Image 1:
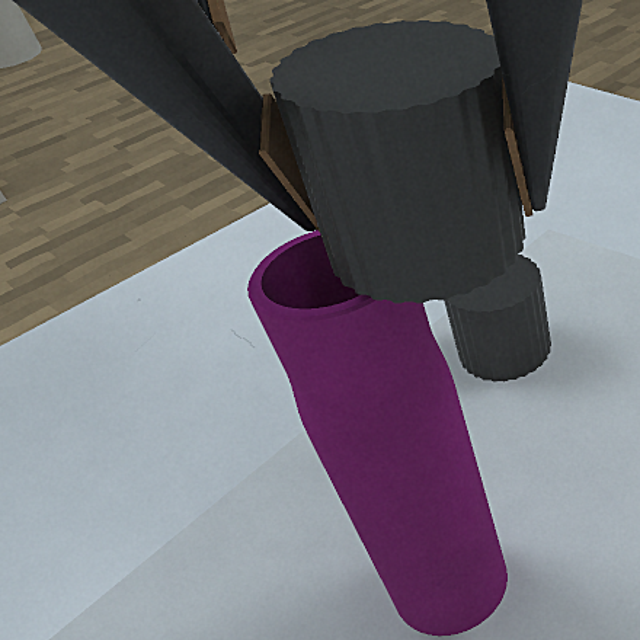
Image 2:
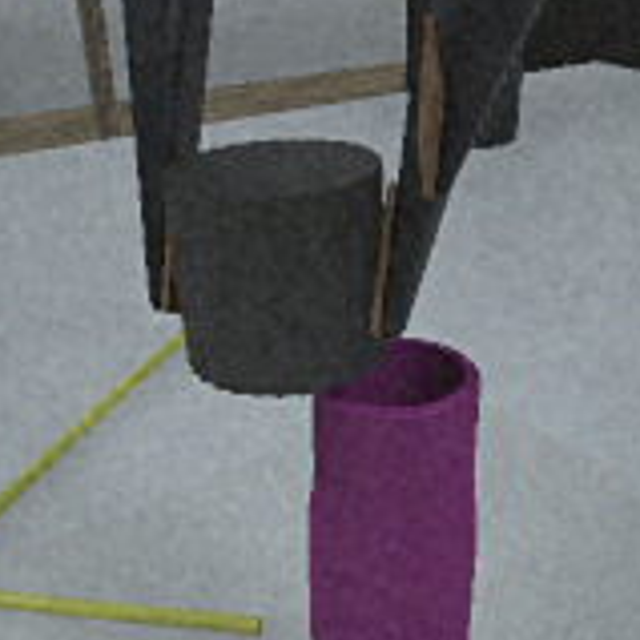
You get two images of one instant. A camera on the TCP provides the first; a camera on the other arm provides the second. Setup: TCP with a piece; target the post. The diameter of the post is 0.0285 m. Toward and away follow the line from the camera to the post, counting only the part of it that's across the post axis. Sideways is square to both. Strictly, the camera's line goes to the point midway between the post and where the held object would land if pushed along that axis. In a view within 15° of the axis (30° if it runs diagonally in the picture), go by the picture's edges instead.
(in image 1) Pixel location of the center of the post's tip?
(328, 267)
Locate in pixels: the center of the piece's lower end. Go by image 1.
(429, 243)
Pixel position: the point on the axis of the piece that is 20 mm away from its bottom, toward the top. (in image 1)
(404, 133)
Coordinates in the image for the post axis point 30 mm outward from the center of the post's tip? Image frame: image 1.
(262, 99)
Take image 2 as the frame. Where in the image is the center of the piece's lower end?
(287, 350)
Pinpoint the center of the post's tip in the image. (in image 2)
(395, 372)
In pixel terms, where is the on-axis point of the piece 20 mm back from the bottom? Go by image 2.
(277, 235)
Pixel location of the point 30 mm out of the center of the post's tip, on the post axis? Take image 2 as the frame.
(399, 193)
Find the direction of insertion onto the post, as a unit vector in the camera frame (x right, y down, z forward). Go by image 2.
[0.02, 0.84, 0.55]
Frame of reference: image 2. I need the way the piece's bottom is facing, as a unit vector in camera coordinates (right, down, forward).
[0.06, 0.84, 0.54]
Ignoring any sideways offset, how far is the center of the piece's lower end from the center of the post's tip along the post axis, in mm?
2.4 mm
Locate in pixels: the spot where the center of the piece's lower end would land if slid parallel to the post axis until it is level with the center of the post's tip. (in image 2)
(288, 362)
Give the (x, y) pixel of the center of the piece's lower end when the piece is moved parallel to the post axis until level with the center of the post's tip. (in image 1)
(432, 255)
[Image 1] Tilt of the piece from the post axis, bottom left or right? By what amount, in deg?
2° left
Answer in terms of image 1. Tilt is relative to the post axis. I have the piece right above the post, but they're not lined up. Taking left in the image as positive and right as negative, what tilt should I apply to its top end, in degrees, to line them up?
2°
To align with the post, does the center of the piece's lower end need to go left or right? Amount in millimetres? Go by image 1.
17.8 mm left
